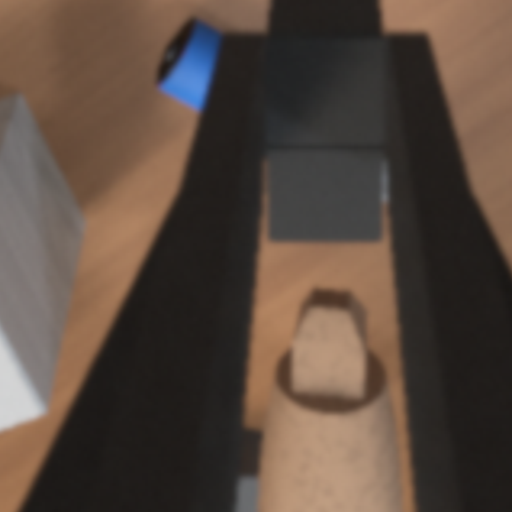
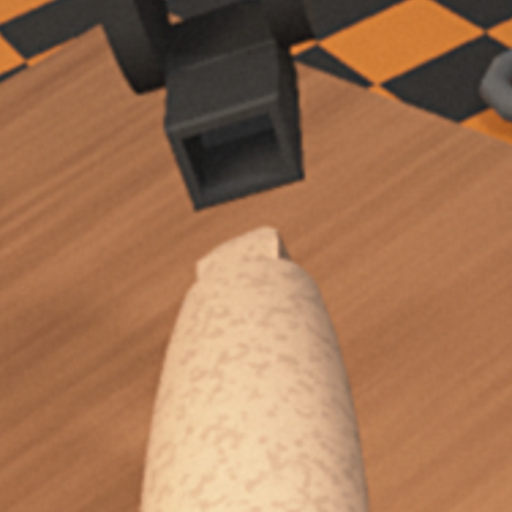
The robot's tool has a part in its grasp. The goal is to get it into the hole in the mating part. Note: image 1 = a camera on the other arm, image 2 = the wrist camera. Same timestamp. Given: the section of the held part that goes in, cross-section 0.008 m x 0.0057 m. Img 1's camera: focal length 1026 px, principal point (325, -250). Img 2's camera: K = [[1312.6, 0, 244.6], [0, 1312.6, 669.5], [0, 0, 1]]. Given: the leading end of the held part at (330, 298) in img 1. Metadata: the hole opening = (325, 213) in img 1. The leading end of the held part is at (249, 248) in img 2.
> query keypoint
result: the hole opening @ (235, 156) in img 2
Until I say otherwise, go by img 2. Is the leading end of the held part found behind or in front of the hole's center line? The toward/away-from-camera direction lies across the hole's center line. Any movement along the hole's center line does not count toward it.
Behind

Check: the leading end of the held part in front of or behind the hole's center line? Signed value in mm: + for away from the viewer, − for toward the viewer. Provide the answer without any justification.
+2
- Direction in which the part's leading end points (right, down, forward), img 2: [-0.01, -0.76, 0.64]
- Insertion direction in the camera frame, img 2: [-0.01, -0.76, 0.64]
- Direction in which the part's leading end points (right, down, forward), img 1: [0.00, -0.97, -0.24]
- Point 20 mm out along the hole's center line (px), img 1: (325, 367)

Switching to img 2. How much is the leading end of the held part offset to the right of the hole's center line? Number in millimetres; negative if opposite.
+1

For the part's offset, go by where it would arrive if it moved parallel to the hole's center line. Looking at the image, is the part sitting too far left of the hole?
No
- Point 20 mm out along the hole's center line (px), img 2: (235, 270)
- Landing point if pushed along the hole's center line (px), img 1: (330, 198)
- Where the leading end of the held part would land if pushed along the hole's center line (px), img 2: (248, 176)
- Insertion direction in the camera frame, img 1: [0.00, -0.97, -0.24]
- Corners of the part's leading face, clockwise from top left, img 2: (222, 243), (263, 226), (276, 252), (236, 269)

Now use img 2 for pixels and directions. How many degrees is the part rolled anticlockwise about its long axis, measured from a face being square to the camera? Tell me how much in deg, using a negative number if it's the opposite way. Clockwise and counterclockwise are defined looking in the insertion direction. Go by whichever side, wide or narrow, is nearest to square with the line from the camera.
+24

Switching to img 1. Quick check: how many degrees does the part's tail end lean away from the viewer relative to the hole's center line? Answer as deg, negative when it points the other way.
0
